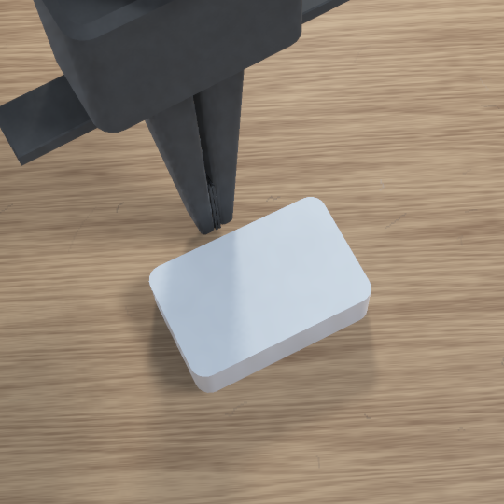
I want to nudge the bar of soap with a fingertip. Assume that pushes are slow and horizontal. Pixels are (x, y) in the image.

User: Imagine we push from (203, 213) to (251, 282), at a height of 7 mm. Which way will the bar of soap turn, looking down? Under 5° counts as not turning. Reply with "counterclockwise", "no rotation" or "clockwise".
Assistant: no rotation
